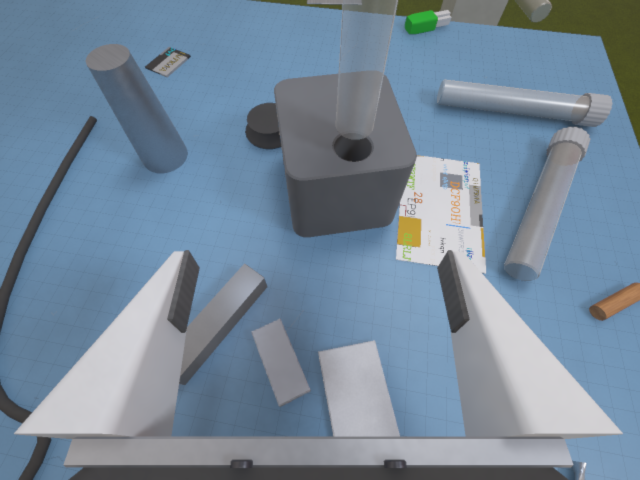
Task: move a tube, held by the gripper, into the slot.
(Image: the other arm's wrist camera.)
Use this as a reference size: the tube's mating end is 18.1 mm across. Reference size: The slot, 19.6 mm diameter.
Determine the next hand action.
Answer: Move the tube 1 mm right. Then slide it straight in.

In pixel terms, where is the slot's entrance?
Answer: [353, 145]

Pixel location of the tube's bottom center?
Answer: [354, 126]

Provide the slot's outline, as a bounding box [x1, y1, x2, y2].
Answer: [333, 131, 372, 160]

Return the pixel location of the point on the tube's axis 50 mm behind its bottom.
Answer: [367, 19]

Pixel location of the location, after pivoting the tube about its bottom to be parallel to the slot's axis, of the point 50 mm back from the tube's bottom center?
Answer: [367, 18]

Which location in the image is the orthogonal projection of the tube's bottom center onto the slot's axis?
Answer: [355, 126]

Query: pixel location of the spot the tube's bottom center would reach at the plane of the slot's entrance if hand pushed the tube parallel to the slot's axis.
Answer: [351, 145]
